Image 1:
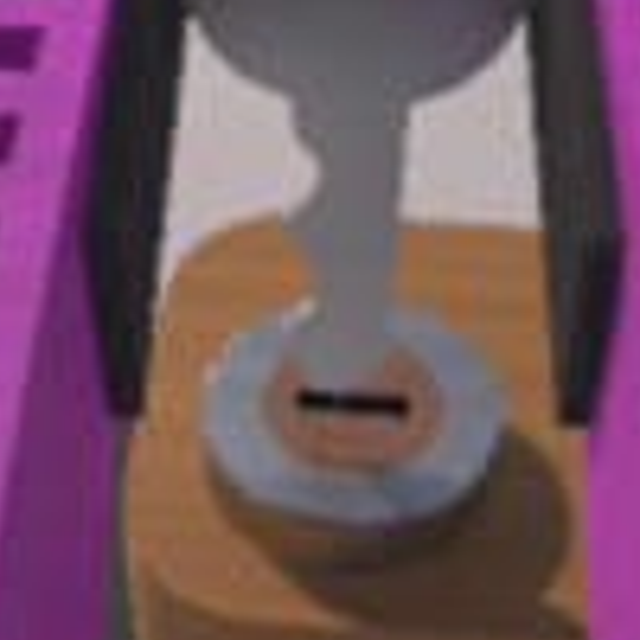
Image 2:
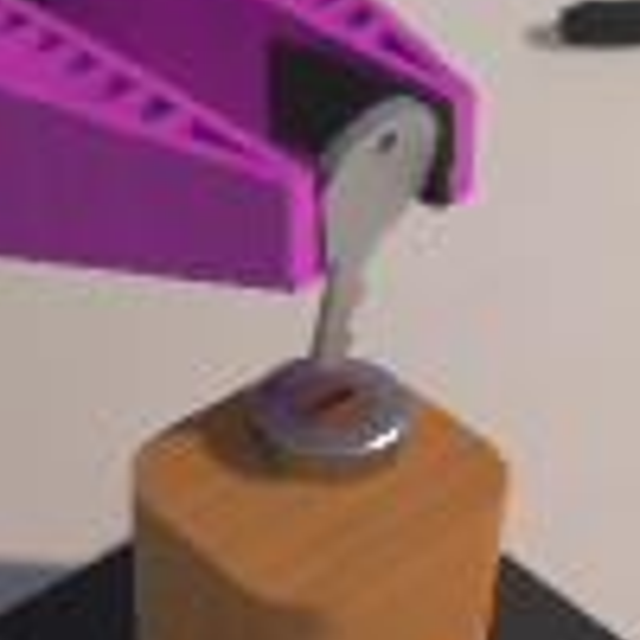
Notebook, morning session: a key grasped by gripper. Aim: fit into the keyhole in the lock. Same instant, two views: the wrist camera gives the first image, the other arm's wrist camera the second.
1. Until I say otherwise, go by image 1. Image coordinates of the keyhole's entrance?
[353, 403]
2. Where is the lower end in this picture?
[327, 384]
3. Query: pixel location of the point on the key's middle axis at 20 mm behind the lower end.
[342, 167]
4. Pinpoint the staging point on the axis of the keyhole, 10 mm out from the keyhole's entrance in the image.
[356, 318]
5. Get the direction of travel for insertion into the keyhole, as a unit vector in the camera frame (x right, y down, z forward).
[-0.04, 0.80, 0.59]
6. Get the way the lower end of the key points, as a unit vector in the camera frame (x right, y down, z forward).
[-0.07, 0.89, 0.45]
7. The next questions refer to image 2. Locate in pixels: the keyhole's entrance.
[330, 401]
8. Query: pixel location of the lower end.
[330, 364]
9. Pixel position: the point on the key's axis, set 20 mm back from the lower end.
[350, 271]
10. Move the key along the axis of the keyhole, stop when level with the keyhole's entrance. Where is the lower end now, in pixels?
[329, 389]
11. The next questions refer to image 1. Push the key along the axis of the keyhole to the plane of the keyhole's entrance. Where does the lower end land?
[326, 424]
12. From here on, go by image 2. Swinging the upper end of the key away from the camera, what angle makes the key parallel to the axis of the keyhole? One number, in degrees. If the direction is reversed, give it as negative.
7.9
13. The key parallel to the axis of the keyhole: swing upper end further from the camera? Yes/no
Yes
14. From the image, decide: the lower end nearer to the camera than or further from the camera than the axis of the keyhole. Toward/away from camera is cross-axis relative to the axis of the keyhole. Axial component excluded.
Further
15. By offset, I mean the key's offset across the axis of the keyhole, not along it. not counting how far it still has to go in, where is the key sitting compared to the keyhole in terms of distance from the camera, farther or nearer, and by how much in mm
farther, 3.0 mm
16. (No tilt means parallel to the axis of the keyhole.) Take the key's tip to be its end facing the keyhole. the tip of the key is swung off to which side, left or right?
left
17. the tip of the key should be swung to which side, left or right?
right
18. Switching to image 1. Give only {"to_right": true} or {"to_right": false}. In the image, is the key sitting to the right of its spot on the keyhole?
{"to_right": false}
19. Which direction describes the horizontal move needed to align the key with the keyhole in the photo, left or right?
Right
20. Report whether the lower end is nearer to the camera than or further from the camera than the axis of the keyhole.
Nearer
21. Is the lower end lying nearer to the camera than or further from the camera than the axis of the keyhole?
Nearer
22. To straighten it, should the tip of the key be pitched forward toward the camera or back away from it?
The tip should be pitched back away from the camera.
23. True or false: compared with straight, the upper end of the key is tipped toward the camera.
False
